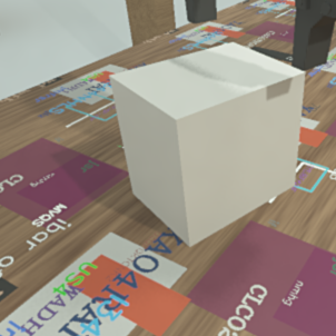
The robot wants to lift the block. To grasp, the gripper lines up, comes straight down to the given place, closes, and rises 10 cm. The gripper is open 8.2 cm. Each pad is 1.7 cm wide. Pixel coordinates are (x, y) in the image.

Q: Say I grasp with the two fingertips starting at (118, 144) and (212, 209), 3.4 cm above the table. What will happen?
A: It's held firmly, and lifts cleanly.
